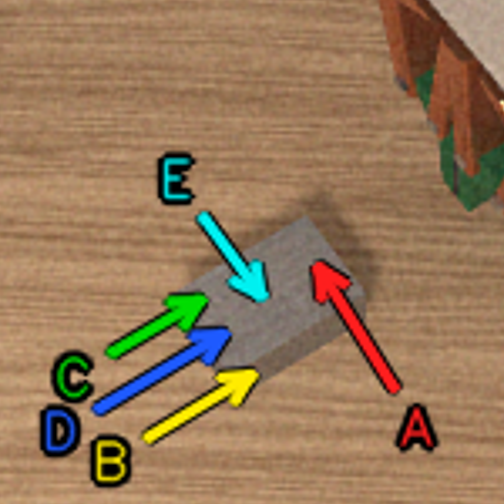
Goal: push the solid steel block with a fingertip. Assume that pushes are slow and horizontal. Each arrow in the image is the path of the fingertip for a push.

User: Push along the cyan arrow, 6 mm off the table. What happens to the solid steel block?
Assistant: It slides along with almost no turn.
